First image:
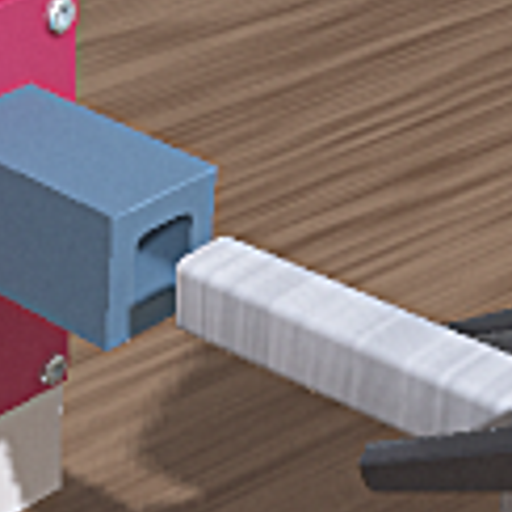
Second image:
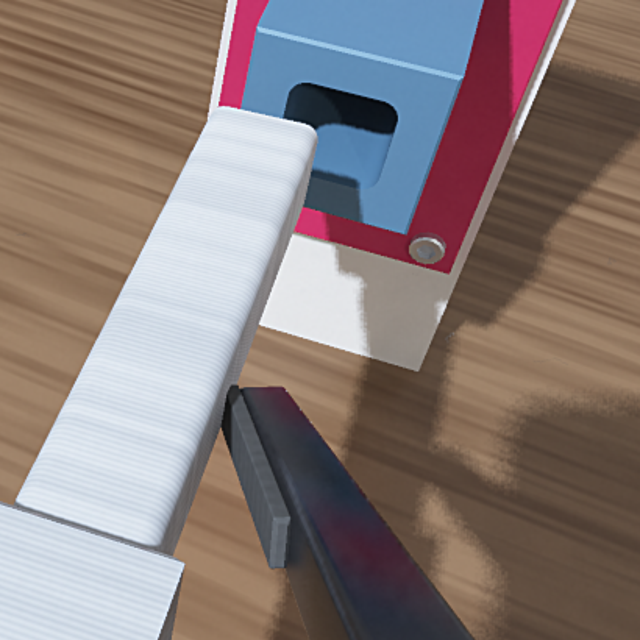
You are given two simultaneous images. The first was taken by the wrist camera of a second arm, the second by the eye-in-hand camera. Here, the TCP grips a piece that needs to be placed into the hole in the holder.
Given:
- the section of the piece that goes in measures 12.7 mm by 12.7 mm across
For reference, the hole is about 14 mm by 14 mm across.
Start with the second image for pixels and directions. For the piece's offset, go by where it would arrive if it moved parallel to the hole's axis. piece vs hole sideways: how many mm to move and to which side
8 mm, right
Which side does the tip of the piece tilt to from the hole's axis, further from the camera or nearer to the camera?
further
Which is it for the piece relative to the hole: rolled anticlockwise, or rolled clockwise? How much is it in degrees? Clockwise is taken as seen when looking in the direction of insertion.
2 deg anticlockwise
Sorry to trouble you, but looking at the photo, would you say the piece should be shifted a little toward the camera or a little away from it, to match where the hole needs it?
away
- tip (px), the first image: [202, 282]
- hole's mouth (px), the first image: [162, 260]
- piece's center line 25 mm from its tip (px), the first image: [325, 336]
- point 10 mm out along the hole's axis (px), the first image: [207, 282]
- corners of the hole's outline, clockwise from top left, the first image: [136, 237], [193, 208], [188, 282], [132, 311]
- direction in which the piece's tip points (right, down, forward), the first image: [-0.68, -0.42, 0.60]
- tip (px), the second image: [257, 161]
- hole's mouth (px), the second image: [334, 137]
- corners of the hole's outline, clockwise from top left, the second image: [291, 78], [403, 105], [374, 193], [271, 166]
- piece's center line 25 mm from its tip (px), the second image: [200, 292]
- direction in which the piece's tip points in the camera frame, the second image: [0.35, -0.67, 0.65]
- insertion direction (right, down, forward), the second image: [0.36, -0.70, 0.62]
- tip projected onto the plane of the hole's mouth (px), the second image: [287, 91]
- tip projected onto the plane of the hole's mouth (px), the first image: [134, 249]
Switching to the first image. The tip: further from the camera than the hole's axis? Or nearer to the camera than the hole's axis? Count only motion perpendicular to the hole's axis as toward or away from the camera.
nearer
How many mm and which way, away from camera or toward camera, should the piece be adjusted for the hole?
9 mm away from the camera.
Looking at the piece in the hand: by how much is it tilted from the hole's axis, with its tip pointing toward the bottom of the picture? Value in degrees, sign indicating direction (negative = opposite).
2
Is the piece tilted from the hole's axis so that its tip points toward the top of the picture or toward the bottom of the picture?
down
